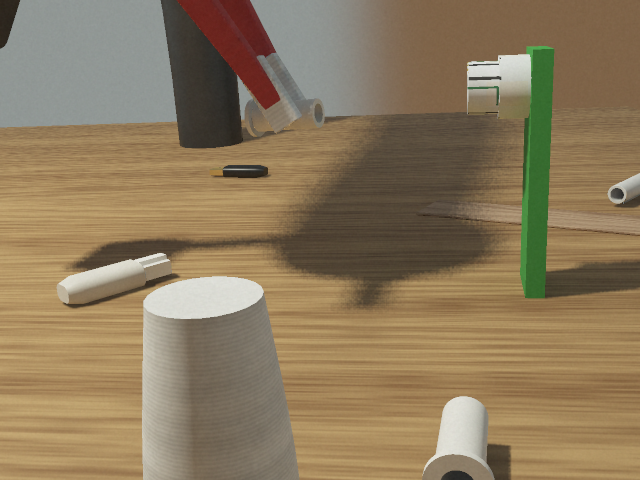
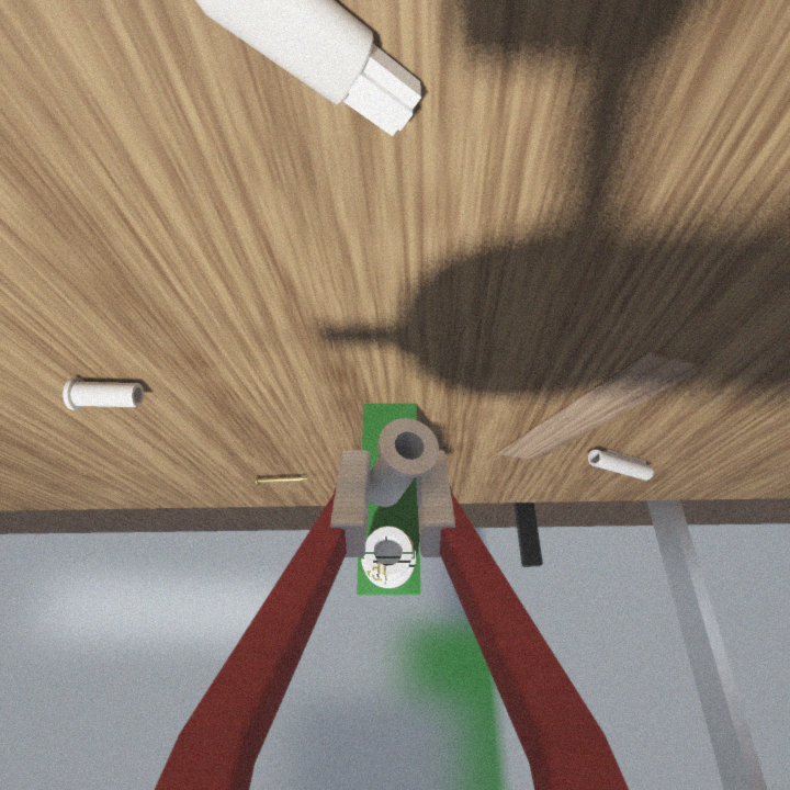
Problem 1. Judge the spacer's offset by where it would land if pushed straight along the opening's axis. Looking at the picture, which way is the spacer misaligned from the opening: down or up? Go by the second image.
Up
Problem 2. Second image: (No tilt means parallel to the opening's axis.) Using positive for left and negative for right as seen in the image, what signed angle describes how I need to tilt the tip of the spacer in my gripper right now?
-14°
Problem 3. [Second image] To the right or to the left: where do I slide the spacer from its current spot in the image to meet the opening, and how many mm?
To the right, 0.9 mm
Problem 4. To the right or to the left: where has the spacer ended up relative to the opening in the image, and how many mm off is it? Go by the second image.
To the left, 0.9 mm
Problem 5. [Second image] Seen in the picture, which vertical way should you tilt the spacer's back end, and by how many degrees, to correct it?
Down, 4°
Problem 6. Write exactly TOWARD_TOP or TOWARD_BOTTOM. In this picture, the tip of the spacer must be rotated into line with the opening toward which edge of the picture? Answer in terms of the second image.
TOWARD_TOP
